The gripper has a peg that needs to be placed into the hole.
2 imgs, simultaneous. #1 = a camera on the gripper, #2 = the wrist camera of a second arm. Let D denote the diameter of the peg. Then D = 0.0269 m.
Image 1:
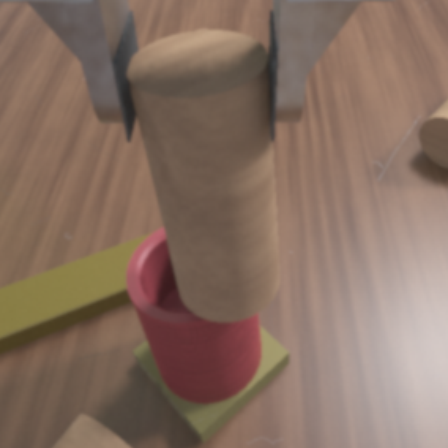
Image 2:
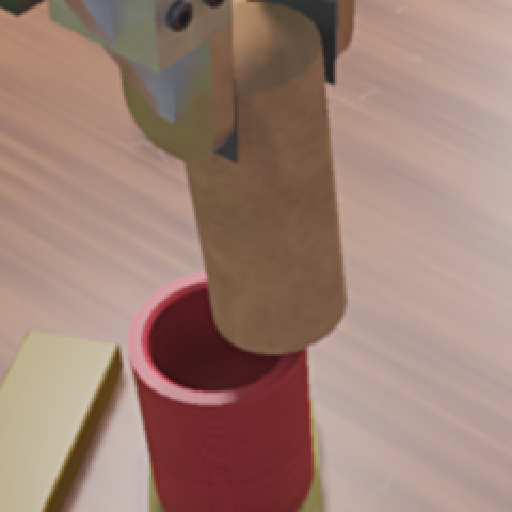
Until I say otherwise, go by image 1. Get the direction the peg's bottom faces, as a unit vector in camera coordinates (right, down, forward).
[0.07, 0.78, 0.63]
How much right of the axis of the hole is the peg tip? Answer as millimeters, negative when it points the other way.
9.9
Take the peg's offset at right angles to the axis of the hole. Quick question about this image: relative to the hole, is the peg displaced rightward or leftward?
It's displaced rightward.
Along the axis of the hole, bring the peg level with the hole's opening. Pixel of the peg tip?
(230, 285)
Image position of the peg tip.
(229, 279)
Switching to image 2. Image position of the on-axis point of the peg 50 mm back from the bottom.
(251, 109)
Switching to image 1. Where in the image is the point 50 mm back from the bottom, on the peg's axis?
(206, 120)
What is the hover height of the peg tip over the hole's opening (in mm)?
2.8 mm
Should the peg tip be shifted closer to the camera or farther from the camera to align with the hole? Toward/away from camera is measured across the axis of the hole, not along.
Farther
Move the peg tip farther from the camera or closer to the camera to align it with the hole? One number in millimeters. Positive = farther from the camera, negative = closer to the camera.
9.2
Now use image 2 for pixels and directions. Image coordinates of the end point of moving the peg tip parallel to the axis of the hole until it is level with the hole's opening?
(281, 313)
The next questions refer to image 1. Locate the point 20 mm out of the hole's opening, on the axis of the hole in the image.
(177, 217)
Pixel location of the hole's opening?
(189, 266)
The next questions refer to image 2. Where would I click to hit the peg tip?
(280, 304)
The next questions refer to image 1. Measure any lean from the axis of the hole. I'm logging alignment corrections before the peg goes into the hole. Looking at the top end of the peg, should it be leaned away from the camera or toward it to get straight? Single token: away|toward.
toward
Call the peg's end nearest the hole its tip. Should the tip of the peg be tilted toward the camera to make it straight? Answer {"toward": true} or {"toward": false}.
{"toward": false}
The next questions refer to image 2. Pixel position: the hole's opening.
(217, 333)
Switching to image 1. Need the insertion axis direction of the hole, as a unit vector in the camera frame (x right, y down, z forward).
[0.07, 0.73, 0.68]
